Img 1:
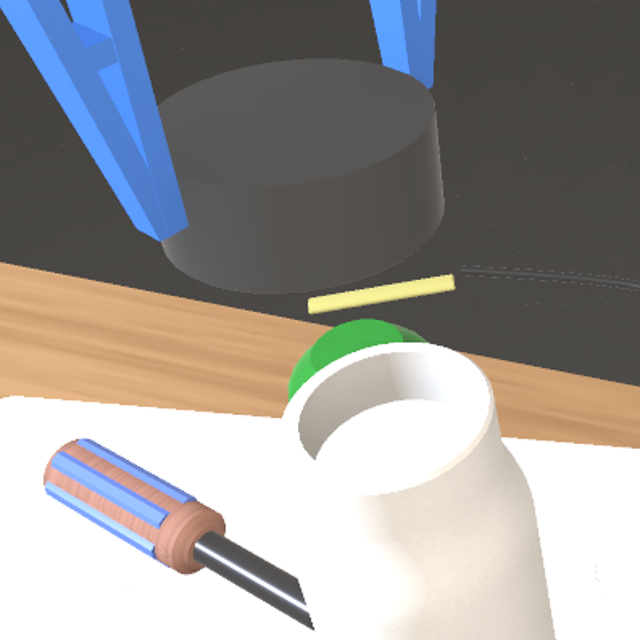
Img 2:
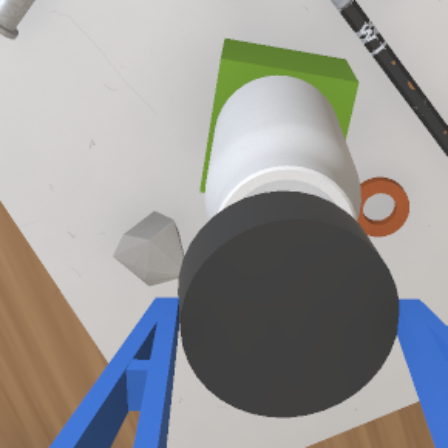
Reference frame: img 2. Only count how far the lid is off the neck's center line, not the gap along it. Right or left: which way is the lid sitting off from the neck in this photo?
left
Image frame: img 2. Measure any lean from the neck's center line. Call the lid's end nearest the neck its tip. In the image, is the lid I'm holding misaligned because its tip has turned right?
No
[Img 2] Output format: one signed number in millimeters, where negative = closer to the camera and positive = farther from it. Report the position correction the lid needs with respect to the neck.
4.5
